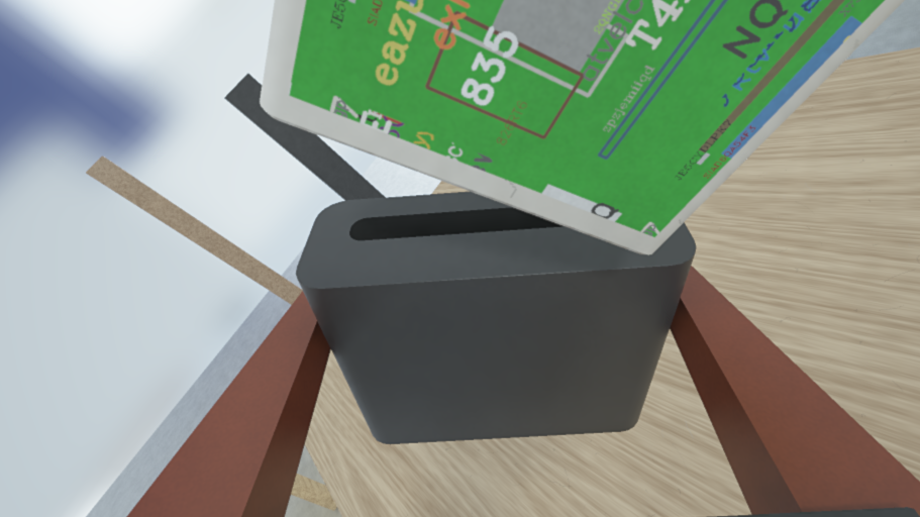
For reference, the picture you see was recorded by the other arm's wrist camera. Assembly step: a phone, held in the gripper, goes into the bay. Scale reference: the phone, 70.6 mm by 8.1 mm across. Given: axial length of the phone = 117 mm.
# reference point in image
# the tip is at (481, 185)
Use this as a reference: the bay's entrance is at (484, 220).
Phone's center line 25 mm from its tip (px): (561, 44)
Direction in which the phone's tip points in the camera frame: [-0.42, 0.66, 0.63]
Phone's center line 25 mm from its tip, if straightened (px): (469, 25)
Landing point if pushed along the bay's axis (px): (491, 310)

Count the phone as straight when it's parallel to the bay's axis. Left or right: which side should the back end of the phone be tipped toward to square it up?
Left

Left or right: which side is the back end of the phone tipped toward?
Right

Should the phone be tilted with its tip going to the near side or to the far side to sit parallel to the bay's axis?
Near side

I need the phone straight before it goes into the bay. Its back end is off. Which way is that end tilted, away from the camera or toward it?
Toward the camera.

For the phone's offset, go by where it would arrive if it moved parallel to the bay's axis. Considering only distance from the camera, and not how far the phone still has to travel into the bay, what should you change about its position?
Move it farther from the camera

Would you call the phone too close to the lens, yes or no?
Yes
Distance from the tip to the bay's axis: 31.7 mm
